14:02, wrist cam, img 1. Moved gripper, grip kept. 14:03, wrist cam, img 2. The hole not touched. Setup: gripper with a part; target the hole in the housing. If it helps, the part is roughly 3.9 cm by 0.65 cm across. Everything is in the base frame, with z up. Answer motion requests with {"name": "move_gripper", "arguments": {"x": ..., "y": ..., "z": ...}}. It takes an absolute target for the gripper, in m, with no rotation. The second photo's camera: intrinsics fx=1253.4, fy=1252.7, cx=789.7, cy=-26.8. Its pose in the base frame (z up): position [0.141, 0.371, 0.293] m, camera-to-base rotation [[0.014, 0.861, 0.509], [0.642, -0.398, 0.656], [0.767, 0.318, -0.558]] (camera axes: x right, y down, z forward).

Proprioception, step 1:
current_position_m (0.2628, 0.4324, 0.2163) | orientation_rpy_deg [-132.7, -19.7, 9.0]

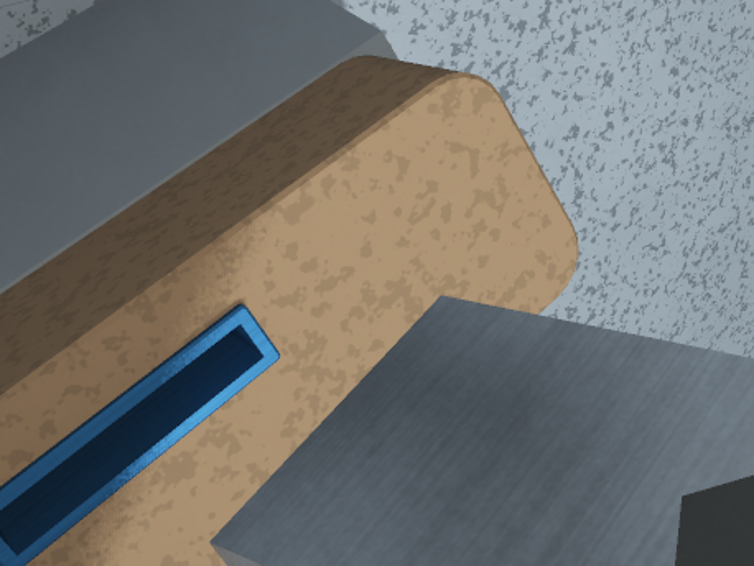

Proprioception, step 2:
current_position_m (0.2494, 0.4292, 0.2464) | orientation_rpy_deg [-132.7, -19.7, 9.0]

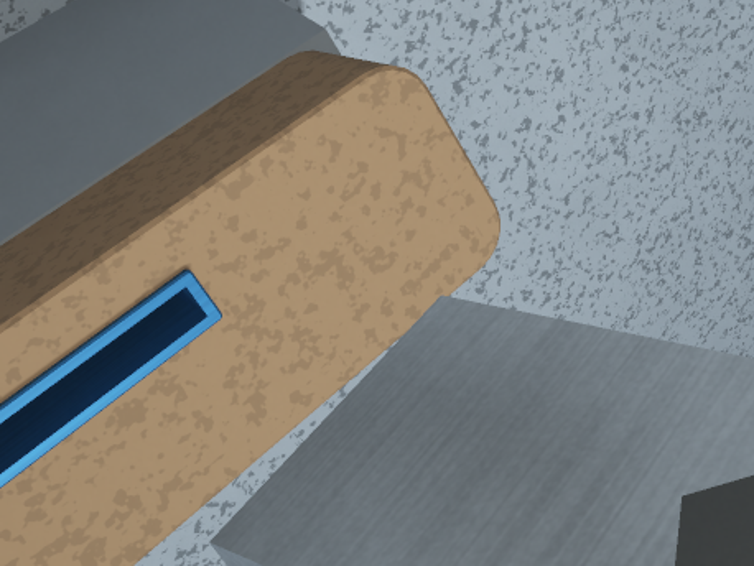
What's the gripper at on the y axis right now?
0.4292 m
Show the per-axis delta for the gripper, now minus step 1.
(-0.0134, -0.0032, 0.0301)
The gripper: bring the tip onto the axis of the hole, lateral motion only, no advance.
{"name": "move_gripper", "arguments": {"x": 0.2594, "y": 0.4158, "z": 0.2492}}
